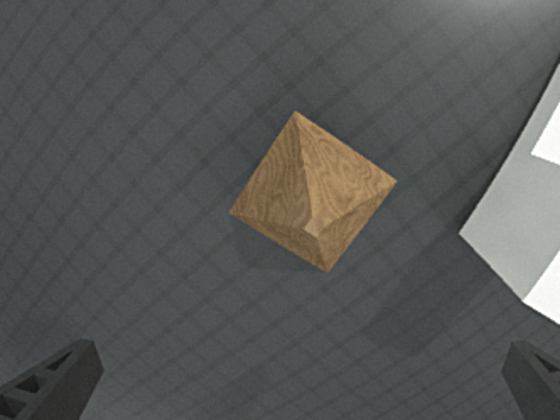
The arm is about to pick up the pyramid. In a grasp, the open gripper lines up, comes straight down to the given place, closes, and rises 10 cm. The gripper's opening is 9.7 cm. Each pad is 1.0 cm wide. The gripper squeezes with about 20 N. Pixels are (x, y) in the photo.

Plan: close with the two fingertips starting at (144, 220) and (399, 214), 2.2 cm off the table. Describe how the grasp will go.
It slips out of the fingers as they lift.
